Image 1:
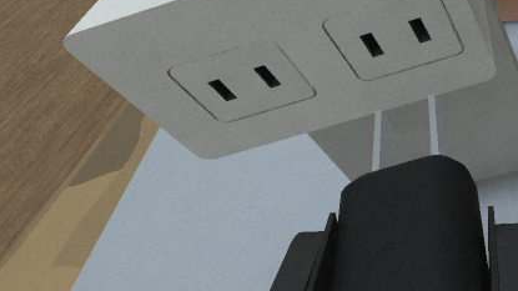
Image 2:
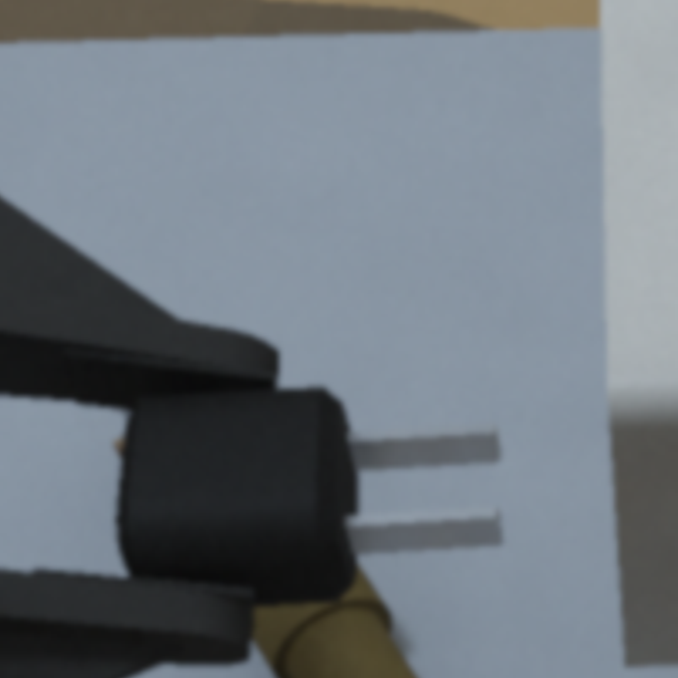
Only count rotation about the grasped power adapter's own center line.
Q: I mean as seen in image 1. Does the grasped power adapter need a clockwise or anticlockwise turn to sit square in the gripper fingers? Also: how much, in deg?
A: clockwise, 14°
